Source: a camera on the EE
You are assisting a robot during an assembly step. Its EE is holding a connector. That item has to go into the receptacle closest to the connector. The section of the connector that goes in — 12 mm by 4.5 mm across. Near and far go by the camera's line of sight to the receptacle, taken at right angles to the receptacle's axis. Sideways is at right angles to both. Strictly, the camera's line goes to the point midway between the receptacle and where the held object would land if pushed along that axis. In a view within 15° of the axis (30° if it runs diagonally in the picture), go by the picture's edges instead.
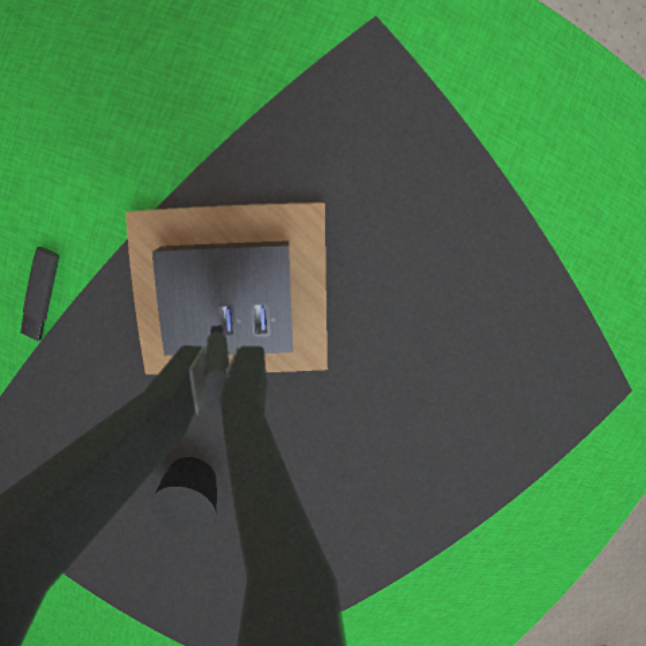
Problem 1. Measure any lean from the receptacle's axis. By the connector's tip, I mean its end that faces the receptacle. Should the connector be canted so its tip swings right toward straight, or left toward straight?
Right

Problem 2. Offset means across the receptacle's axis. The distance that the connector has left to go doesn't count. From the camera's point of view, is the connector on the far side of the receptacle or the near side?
The far side

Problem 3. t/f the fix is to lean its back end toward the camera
false

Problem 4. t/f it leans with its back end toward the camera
true

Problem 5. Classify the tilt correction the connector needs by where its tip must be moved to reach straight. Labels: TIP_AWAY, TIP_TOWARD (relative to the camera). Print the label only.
TIP_TOWARD
